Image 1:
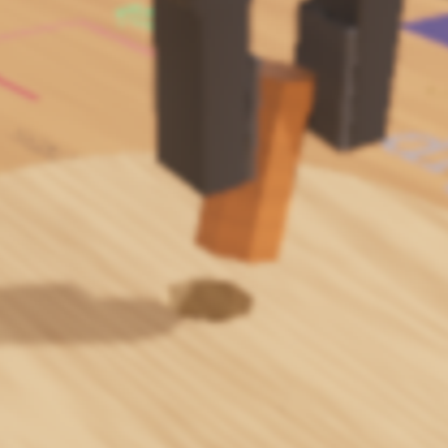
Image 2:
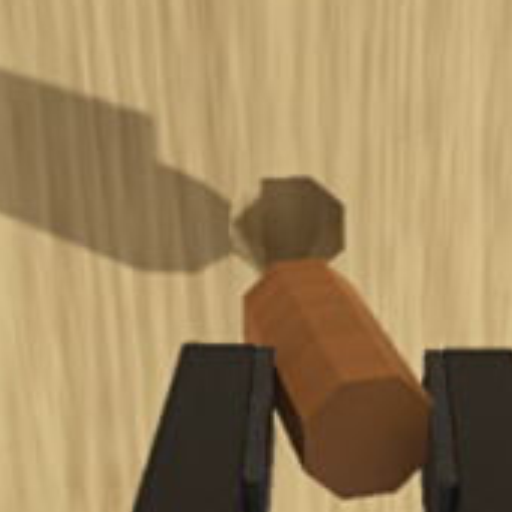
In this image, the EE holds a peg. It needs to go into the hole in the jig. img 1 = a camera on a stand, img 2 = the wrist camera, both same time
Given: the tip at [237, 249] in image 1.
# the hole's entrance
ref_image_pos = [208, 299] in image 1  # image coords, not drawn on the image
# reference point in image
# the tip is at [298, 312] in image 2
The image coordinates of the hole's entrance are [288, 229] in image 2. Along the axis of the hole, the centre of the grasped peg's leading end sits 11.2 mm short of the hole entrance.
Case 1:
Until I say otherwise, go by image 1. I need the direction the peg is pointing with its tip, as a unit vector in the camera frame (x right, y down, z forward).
[-0.21, 0.94, 0.26]
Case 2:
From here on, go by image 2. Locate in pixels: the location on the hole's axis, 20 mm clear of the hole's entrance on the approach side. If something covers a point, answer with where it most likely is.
[292, 315]
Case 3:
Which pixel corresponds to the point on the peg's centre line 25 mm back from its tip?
[358, 418]
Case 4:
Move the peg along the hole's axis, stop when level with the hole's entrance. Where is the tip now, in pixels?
[295, 265]
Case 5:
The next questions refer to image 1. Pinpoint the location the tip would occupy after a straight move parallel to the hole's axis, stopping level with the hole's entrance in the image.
[231, 312]
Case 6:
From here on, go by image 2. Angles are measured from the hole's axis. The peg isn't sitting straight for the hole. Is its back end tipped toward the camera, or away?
Toward
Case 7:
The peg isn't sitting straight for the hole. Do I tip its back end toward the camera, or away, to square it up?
Away
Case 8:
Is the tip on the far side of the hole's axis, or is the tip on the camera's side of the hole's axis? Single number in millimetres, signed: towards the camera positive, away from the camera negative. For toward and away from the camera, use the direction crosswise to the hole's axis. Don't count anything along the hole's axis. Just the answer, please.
-5.0
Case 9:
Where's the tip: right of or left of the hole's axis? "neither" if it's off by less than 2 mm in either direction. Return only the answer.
neither
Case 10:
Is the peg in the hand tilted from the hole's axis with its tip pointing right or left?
Left
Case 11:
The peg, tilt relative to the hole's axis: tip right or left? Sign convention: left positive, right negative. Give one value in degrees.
12
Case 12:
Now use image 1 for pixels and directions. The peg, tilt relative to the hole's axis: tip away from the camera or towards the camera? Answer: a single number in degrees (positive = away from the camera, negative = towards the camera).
-12
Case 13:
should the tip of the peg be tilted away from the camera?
yes
